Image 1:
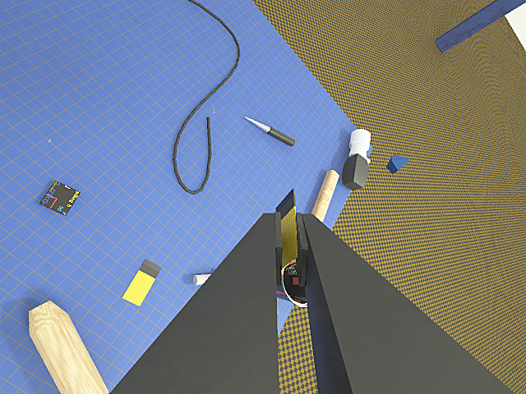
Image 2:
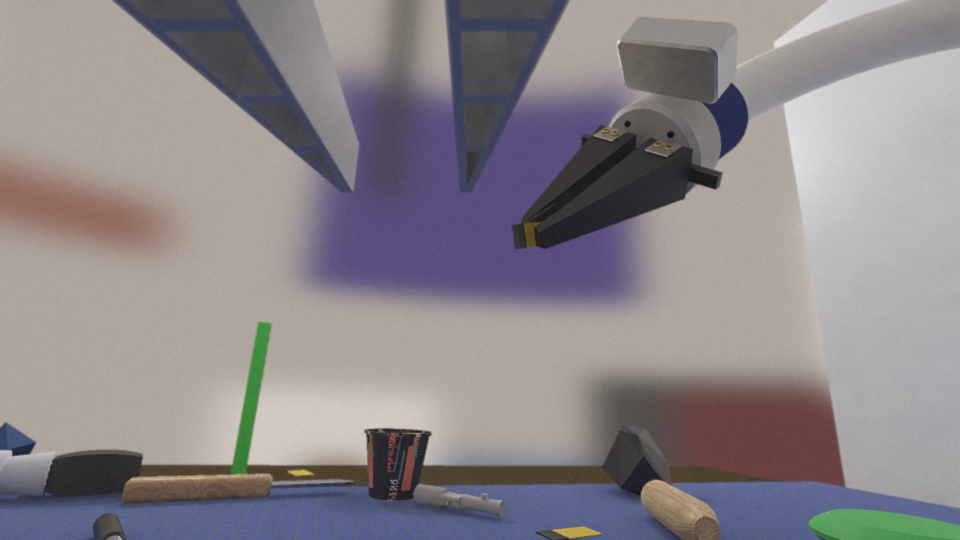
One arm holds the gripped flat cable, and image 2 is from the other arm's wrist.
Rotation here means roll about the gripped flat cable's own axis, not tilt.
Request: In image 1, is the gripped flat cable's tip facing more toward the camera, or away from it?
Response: away
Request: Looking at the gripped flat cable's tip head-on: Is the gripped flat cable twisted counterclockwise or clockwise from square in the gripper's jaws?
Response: counterclockwise
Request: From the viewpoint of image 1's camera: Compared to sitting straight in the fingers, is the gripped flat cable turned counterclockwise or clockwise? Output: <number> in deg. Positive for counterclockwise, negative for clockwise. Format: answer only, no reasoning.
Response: -28
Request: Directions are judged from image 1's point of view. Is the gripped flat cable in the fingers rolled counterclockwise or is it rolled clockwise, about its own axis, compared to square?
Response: clockwise
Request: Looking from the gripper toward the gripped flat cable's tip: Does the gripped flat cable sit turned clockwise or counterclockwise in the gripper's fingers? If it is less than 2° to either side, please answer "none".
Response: clockwise
